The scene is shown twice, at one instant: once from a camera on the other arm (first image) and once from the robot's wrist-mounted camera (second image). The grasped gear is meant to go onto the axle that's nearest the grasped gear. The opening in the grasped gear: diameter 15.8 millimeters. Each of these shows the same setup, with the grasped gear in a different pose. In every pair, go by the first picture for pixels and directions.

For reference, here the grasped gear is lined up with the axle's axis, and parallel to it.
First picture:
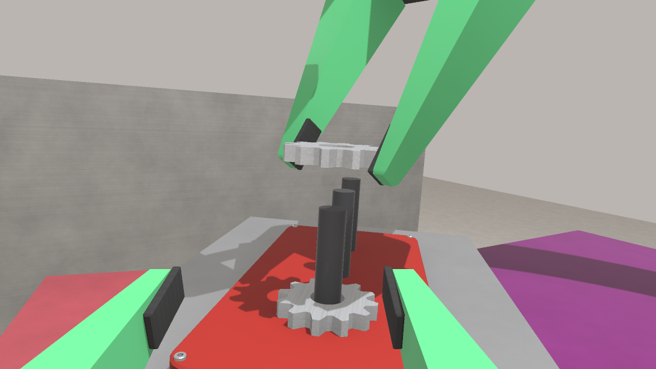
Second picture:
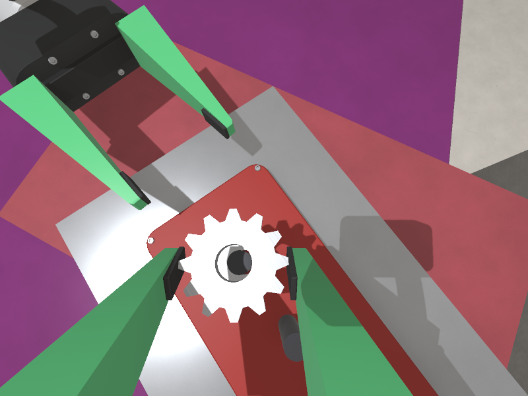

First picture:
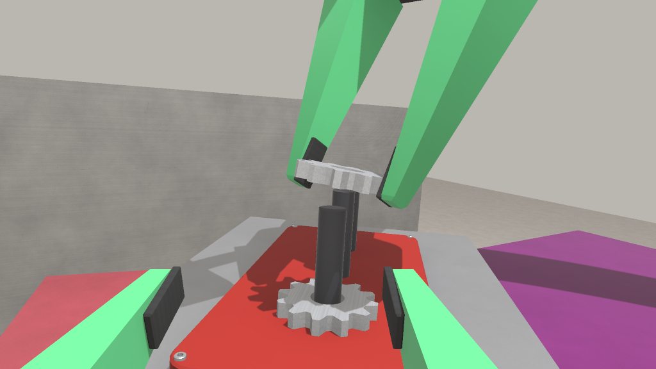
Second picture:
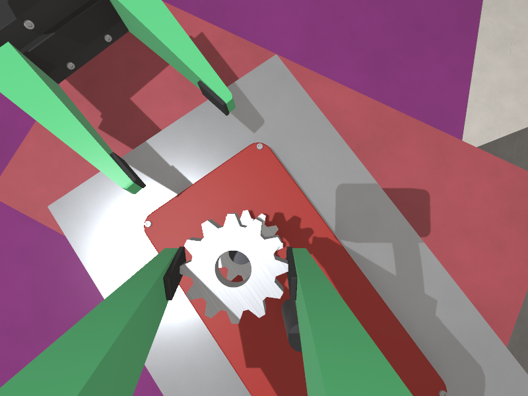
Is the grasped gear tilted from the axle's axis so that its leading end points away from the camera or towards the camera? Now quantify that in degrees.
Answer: Towards, 3°
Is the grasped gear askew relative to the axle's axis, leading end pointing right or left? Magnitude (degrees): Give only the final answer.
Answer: Left, 8°
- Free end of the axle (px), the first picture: [332, 208]
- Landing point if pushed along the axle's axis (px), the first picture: [343, 207]
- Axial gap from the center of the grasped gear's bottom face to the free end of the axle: 10.6 mm

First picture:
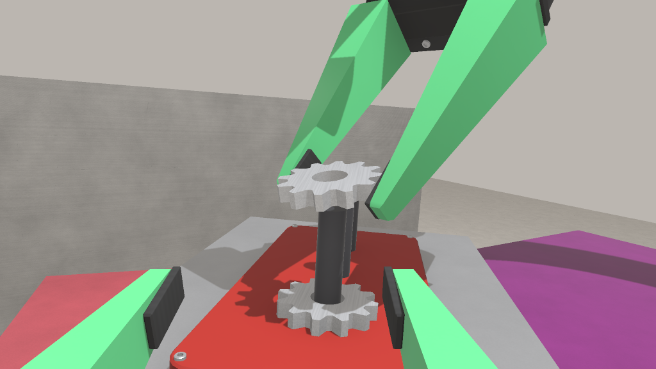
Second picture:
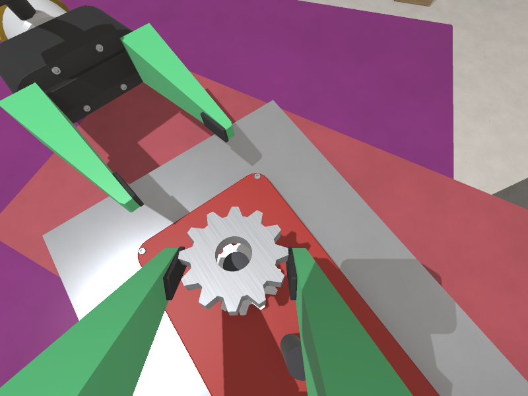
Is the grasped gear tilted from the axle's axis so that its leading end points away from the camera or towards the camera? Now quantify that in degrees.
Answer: Away, 10°
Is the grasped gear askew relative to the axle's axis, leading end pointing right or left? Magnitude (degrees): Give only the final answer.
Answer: Right, 8°
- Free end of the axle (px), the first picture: [332, 208]
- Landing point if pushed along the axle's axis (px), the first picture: [330, 208]
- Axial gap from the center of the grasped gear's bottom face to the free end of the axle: 7.9 mm

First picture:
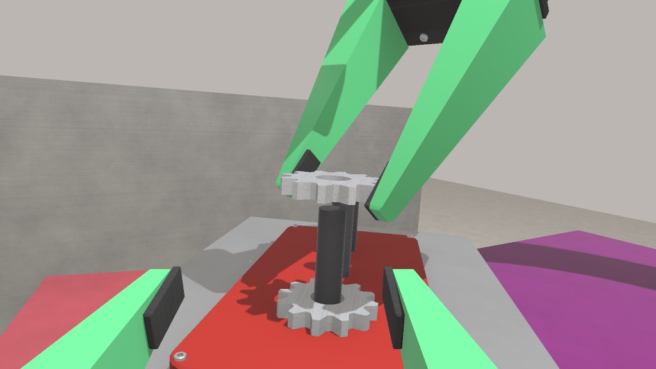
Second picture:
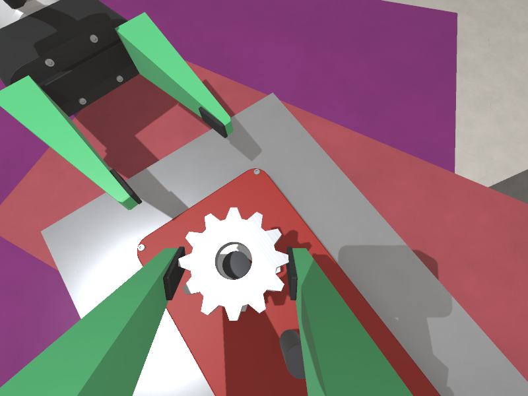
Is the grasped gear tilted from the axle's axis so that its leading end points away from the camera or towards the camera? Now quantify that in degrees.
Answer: 0°
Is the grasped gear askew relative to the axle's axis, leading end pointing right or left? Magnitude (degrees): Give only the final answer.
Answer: 0°
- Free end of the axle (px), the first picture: [332, 208]
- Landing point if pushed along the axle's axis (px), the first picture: [331, 208]
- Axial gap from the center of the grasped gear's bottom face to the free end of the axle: 6.7 mm

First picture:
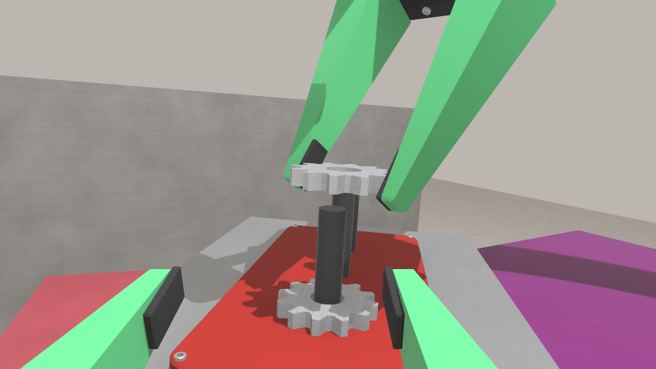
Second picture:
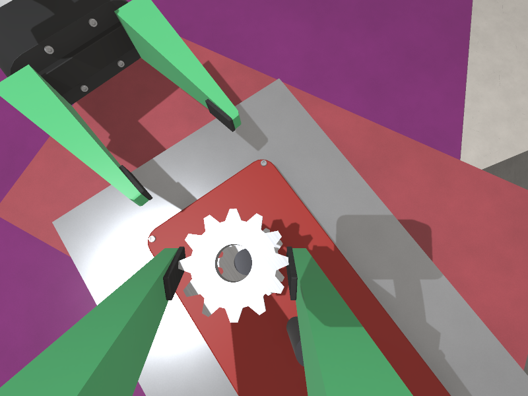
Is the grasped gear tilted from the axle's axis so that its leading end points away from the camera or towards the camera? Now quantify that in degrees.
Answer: 0°
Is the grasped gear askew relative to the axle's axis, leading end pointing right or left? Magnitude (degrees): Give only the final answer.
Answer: 0°
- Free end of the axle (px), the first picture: [332, 208]
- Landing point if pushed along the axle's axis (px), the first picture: [341, 210]
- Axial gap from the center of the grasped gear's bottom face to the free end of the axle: 11.1 mm
